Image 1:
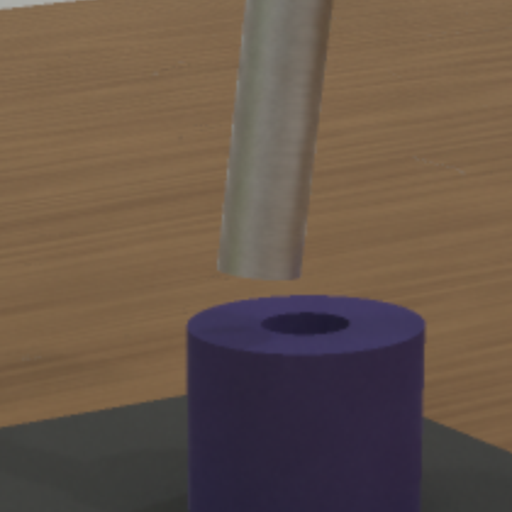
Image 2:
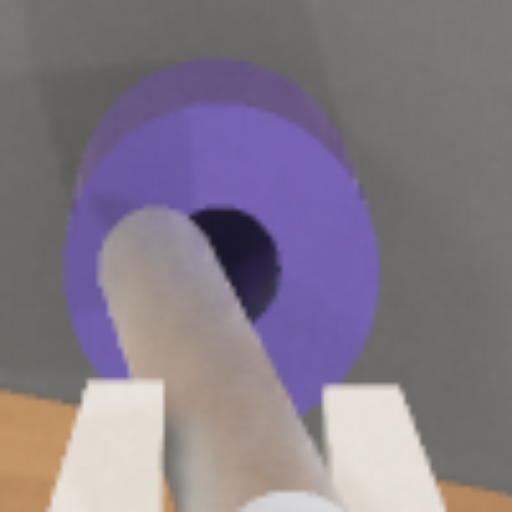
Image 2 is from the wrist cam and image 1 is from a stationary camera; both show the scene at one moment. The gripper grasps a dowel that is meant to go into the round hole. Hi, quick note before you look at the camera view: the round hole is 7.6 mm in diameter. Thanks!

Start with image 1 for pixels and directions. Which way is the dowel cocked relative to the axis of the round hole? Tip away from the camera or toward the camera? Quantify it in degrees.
Toward, 4°

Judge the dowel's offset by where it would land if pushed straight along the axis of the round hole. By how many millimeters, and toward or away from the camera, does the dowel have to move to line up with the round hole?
1.8 mm away from the camera.

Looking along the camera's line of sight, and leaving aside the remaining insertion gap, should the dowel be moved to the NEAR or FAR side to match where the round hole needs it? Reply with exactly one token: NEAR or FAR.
FAR

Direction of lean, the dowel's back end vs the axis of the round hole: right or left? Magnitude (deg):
Right, 6°

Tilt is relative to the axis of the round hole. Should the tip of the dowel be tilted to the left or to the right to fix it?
The tip should be tilted to the right.
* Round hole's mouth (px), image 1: (305, 323)
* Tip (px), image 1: (258, 272)
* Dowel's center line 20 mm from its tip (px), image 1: (285, 31)
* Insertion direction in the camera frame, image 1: [0.04, 0.94, 0.34]
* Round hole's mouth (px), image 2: (220, 269)
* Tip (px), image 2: (155, 266)
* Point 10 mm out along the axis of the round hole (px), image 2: (224, 314)
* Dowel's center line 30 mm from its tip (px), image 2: (230, 443)
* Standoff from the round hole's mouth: 4.9 mm
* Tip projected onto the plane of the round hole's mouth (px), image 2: (156, 246)
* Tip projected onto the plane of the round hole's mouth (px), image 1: (258, 329)
